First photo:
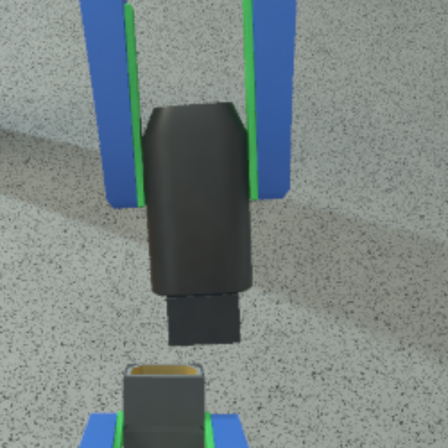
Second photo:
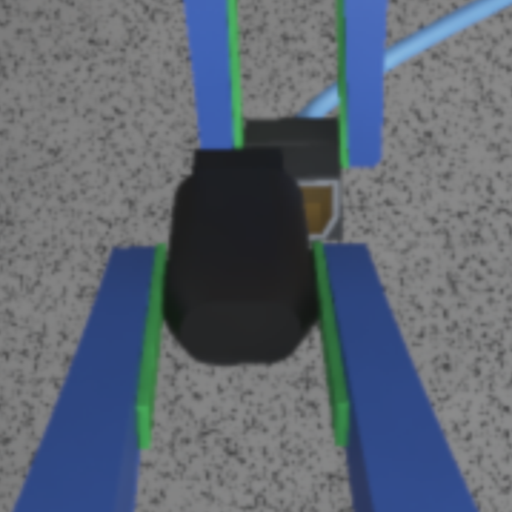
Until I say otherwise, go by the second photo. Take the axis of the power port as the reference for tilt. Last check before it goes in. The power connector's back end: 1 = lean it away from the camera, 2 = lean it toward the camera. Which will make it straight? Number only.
1

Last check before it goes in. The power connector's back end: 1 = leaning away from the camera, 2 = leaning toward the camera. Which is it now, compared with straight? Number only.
2

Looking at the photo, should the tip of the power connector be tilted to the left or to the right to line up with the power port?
To the right.

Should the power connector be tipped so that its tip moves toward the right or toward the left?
Its tip should move toward the right.

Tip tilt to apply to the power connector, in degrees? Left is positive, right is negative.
-3°

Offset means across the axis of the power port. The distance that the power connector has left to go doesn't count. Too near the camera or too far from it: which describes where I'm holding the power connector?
Too near the camera.

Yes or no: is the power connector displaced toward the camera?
Yes

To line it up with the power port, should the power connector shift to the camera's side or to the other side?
the other side

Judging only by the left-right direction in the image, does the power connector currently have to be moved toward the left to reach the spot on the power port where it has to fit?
No

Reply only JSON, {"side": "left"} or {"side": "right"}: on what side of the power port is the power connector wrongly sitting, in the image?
{"side": "left"}
